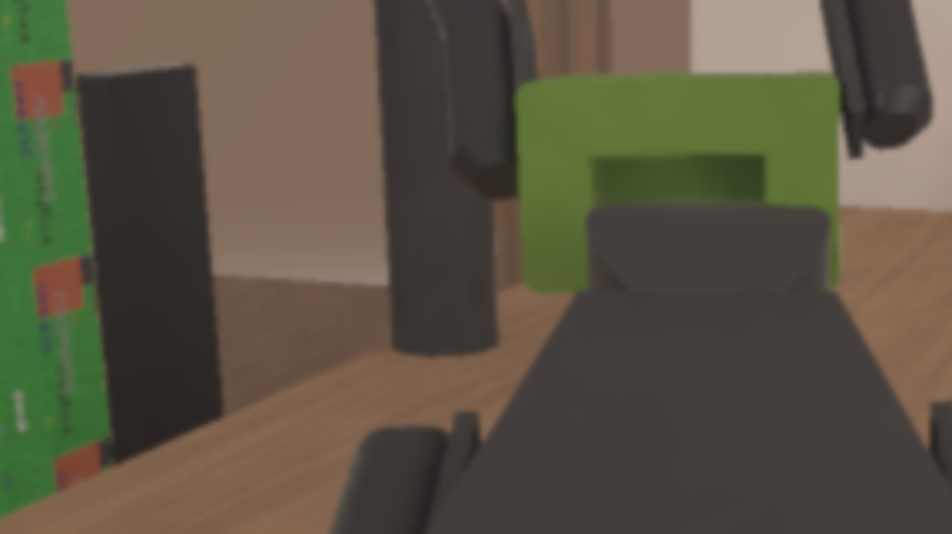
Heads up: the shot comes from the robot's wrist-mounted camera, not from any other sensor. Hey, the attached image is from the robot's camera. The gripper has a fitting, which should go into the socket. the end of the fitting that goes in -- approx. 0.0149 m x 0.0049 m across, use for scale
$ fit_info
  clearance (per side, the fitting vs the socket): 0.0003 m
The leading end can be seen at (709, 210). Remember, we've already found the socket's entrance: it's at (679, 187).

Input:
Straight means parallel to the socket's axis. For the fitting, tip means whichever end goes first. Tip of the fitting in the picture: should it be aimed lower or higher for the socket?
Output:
lower
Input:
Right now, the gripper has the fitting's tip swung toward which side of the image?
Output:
Left
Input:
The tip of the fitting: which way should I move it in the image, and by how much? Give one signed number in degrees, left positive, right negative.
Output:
-3°
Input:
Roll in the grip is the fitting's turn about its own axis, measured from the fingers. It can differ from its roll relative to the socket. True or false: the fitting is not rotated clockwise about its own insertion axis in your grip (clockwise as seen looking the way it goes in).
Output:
False
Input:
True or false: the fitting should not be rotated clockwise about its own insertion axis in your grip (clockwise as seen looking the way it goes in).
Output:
True
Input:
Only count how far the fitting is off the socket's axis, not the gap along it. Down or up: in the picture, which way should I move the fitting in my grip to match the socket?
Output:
up
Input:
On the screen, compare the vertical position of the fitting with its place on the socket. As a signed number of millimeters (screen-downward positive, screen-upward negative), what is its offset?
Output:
+1.4 mm
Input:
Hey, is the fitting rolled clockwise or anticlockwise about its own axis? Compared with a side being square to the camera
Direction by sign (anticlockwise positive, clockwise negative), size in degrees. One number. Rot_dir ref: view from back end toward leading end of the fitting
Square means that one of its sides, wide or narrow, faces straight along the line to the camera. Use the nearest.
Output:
+1
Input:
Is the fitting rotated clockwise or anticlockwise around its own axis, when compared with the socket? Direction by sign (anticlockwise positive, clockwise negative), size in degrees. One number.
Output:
-2
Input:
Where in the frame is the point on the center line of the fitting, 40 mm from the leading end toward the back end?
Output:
(705, 471)
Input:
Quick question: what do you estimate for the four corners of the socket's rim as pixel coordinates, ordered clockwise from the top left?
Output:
(593, 157), (764, 156), (764, 217), (594, 218)
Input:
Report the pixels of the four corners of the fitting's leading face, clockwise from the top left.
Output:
(674, 200), (744, 200), (744, 221), (674, 220)
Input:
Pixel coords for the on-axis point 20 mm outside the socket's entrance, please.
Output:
(656, 210)
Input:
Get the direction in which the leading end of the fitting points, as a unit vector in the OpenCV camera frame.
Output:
[-0.01, -0.54, 0.84]
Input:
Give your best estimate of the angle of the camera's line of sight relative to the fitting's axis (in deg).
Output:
26°
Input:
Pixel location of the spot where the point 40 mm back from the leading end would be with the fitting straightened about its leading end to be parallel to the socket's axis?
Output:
(664, 274)
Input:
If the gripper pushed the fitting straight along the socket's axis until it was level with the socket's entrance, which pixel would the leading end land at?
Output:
(714, 203)
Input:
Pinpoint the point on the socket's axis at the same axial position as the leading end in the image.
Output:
(672, 194)
